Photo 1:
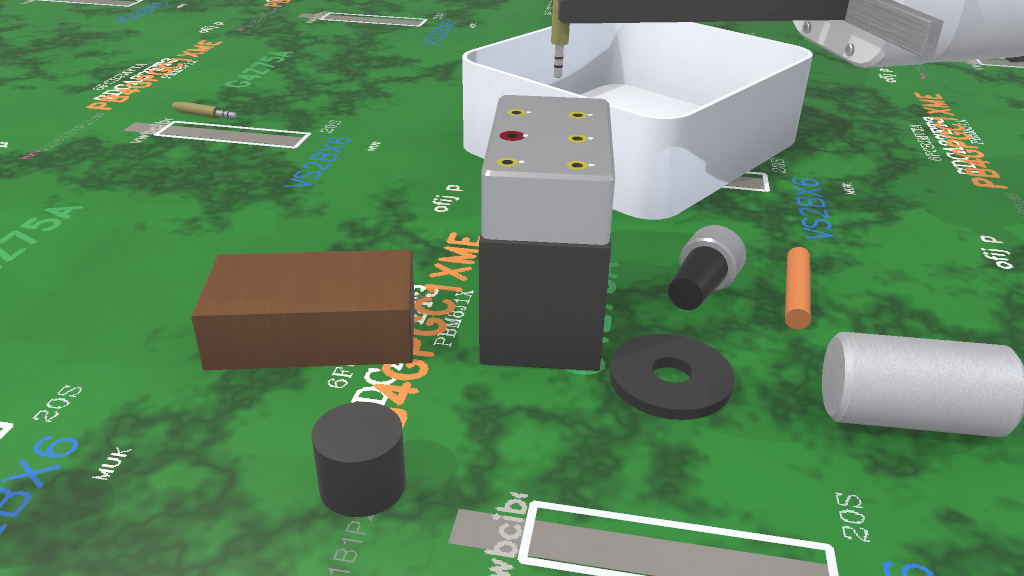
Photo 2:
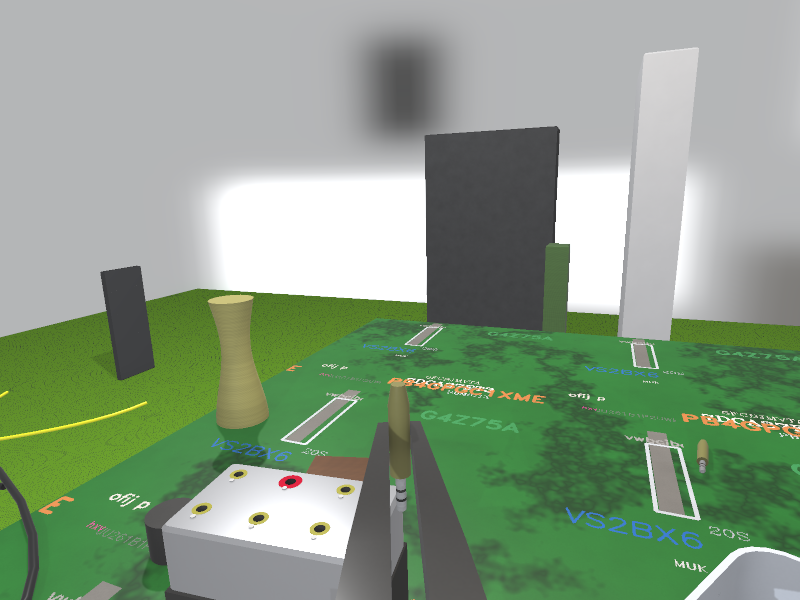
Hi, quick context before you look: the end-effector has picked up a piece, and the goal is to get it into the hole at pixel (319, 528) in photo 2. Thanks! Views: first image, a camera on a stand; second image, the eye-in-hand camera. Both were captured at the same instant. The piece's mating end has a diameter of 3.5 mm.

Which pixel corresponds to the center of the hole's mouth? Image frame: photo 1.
(577, 115)
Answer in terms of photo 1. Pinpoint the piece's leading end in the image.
(557, 76)
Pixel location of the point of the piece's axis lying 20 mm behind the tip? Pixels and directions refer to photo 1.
(560, 27)
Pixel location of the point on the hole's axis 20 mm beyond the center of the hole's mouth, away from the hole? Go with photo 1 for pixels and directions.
(580, 64)
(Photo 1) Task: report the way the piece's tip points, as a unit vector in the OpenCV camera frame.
[-0.03, 0.85, 0.53]
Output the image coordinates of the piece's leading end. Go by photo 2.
(401, 509)
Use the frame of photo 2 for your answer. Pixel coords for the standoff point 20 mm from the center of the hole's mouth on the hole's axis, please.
(316, 476)
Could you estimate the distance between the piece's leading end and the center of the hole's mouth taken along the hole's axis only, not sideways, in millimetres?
6.0 mm
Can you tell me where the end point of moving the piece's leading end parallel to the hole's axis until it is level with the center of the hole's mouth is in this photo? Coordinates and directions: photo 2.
(402, 525)
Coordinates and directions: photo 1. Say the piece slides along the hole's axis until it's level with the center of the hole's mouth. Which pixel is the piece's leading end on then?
(557, 91)
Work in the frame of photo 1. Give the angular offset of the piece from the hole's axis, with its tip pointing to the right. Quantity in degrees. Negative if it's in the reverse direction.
0
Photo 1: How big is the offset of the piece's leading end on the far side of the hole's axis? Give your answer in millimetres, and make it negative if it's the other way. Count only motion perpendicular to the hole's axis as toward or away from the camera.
27.0
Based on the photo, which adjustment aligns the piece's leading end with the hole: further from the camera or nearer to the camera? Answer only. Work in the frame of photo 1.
Nearer
